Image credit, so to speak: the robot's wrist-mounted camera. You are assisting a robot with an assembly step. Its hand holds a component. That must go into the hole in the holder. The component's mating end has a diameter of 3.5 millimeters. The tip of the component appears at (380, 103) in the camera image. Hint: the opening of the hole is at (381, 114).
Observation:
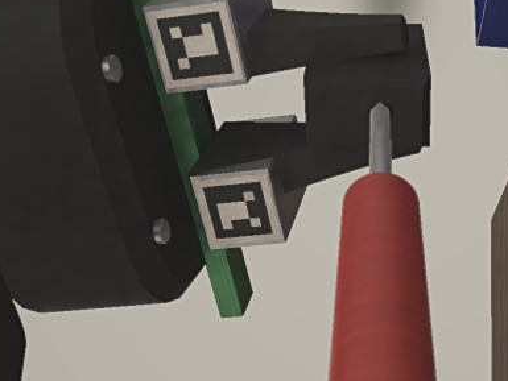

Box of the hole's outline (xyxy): [368, 102, 393, 125]
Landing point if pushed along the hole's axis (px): (380, 102)
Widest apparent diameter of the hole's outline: 25 px
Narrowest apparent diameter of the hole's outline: 23 px
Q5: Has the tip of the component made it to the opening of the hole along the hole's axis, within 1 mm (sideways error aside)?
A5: Yes
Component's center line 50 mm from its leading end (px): (381, 244)
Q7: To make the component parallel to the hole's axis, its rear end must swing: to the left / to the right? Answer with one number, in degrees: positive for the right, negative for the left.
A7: 0
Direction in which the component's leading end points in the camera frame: [-0.01, -0.41, 0.91]
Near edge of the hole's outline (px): (381, 102)
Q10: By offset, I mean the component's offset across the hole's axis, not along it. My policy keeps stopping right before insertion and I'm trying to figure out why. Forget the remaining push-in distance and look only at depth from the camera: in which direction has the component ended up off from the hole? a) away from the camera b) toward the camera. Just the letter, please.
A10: b
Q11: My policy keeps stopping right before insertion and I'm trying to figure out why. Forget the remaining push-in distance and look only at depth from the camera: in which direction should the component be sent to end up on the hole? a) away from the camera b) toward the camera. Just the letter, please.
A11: a
